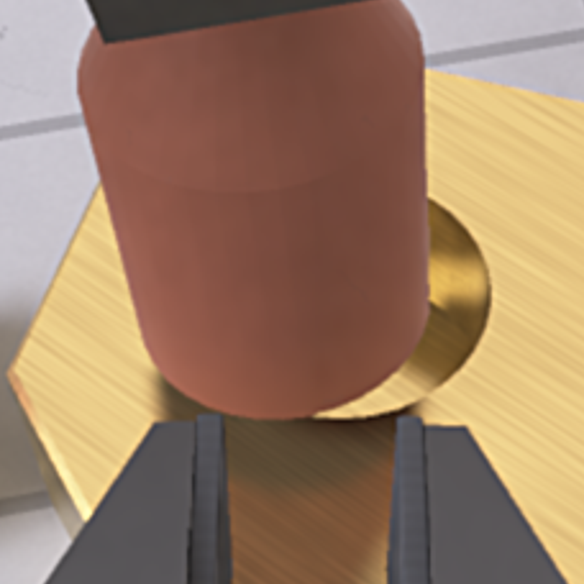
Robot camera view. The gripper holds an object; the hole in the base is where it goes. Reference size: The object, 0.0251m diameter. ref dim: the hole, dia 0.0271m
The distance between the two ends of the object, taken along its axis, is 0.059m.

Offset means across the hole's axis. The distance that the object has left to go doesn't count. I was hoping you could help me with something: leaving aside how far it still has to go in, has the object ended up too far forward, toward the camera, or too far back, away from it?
forward
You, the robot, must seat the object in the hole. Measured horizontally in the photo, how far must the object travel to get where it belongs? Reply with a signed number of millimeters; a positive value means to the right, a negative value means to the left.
+5.1 mm
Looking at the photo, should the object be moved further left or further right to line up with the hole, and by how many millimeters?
Further right, 5.1 mm
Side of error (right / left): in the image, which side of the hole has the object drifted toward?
Left
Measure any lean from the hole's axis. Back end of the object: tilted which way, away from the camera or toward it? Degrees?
Away from the camera, 3°
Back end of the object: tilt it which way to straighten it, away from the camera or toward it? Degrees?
Toward the camera, 3°
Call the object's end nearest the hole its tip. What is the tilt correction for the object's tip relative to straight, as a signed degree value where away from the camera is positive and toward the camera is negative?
+3°
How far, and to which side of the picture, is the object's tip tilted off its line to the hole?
2° to the right
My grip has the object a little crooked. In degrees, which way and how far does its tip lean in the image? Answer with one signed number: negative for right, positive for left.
-2°
